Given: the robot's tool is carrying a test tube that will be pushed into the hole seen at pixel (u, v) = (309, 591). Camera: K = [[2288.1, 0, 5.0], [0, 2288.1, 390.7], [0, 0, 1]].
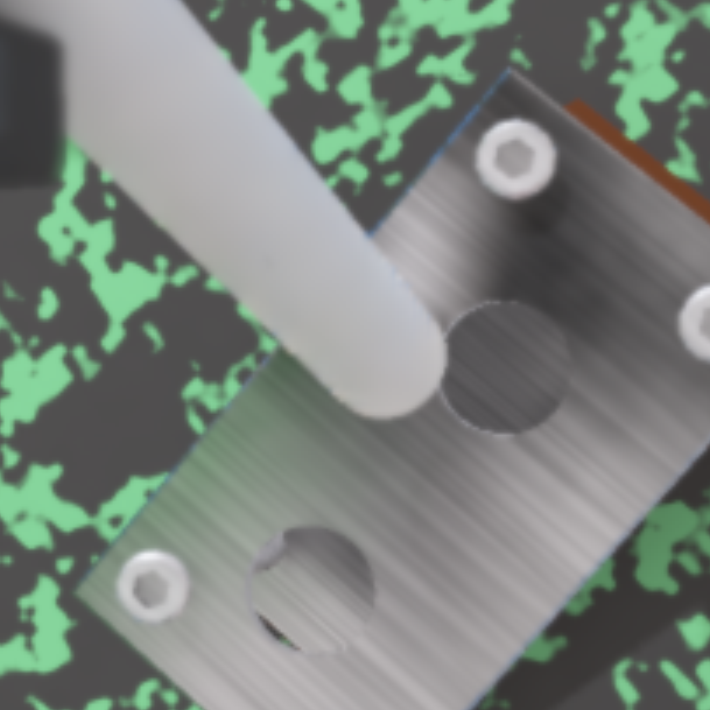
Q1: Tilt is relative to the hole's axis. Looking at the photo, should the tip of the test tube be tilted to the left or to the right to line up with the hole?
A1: To the left.
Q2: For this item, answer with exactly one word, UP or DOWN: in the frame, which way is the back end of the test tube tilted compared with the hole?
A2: UP
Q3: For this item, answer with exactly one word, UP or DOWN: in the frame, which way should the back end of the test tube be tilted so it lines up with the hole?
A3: DOWN
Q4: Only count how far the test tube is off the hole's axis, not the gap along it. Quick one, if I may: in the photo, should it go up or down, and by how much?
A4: Down, 19.1 mm
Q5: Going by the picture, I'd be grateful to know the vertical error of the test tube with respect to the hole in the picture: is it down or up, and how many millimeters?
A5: Up, 19.1 mm
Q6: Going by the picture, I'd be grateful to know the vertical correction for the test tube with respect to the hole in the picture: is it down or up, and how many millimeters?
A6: Down, 19.1 mm
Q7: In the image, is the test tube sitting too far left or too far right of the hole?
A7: Right
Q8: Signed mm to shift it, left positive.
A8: 7.6 mm
